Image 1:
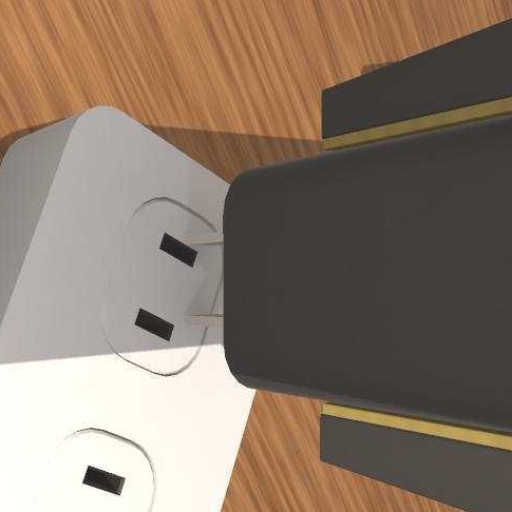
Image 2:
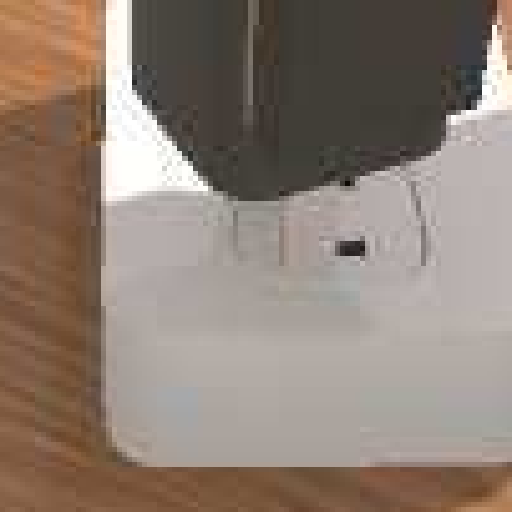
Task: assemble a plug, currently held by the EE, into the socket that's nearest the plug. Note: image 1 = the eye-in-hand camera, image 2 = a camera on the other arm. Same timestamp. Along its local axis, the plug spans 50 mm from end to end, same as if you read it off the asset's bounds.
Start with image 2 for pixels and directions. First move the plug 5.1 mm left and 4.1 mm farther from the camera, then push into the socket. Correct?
No. That move goes the wrong way. Turn the plug 23° clockwise, as seen from its back end. Shift the plug 5.1 mm right and 4.1 mm farther from the camera. Then push it straight in.
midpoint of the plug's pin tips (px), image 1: (198, 279)
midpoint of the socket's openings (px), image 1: (166, 287)
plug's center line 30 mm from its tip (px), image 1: (393, 276)
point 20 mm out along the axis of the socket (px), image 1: (278, 287)
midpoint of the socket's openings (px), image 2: (327, 213)
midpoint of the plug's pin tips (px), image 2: (280, 231)
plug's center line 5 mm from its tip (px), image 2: (282, 196)
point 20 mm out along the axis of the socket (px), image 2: (337, 67)
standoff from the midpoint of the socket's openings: 0.2 mm
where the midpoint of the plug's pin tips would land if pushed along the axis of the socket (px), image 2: (280, 232)
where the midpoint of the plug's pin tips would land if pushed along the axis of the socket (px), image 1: (197, 280)
